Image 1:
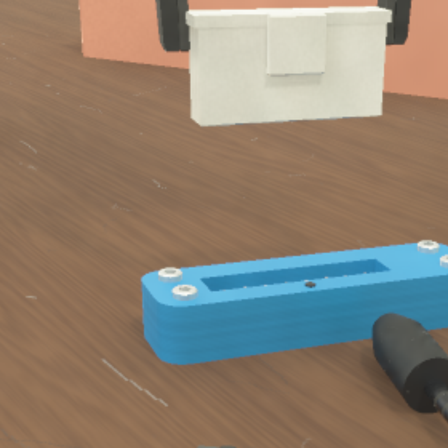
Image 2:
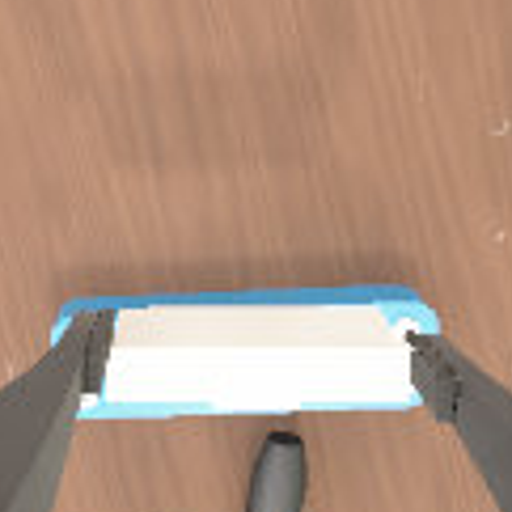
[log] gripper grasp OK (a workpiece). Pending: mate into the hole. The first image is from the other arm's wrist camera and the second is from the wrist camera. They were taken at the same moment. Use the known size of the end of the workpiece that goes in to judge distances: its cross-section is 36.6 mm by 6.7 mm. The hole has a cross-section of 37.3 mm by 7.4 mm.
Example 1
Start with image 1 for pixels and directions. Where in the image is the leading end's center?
[287, 118]
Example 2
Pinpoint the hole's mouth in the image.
[297, 274]
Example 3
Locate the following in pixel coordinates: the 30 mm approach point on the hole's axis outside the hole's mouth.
[302, 114]
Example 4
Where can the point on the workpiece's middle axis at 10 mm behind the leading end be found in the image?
[288, 63]
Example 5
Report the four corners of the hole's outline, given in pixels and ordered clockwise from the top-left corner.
[199, 278], [375, 258], [391, 270], [211, 291]
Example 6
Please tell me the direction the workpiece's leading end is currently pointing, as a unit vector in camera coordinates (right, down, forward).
[-0.02, 0.87, 0.50]
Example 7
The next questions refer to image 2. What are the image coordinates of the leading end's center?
[247, 328]
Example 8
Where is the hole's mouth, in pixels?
[220, 365]
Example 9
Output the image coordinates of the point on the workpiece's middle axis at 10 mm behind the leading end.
[252, 351]
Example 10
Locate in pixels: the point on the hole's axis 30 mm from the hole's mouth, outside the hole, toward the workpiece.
[229, 434]
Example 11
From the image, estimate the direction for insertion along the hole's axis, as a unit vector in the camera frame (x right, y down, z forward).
[0.04, -0.28, 0.96]
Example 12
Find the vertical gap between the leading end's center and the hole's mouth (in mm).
26.2
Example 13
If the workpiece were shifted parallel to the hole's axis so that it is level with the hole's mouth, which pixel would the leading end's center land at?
[236, 282]
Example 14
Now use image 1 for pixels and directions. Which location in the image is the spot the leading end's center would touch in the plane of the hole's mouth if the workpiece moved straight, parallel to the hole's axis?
[284, 249]
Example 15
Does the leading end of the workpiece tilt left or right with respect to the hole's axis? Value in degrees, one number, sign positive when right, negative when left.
1
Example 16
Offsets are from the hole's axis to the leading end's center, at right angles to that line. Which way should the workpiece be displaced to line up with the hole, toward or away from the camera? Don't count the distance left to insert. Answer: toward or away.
toward
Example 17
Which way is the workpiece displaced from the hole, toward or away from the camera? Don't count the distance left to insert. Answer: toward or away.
away
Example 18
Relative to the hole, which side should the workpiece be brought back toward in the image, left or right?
Right
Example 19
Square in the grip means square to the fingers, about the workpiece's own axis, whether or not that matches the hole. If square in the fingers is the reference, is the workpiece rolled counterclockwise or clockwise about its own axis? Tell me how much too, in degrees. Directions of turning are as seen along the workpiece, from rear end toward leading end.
4 degrees counterclockwise
